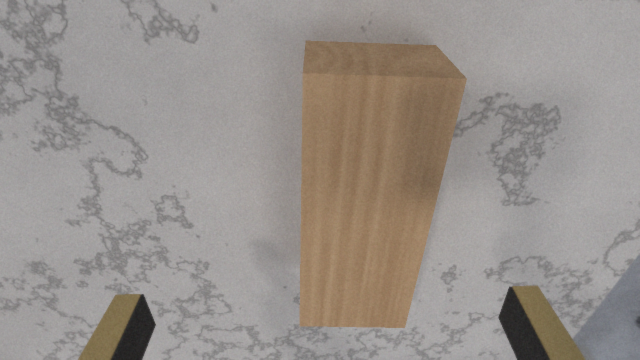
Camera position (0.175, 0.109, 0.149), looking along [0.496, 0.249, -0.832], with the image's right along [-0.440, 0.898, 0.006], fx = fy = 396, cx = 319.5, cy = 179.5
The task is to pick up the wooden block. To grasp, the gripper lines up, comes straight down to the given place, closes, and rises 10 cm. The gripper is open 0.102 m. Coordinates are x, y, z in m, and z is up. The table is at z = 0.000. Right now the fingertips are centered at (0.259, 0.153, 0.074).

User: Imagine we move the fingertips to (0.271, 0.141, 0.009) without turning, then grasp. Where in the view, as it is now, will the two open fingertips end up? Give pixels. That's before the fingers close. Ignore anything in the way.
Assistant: (169, 196) and (405, 190)

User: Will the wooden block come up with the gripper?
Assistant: No

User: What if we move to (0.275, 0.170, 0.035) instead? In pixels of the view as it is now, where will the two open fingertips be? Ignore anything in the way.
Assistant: (218, 265) and (472, 260)

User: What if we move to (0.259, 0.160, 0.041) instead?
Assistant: (202, 241) and (484, 234)

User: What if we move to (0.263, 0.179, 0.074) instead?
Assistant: (230, 341) and (559, 335)

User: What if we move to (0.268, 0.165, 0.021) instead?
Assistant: (220, 226) and (463, 220)

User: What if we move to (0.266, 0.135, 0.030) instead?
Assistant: (139, 213) and (408, 207)
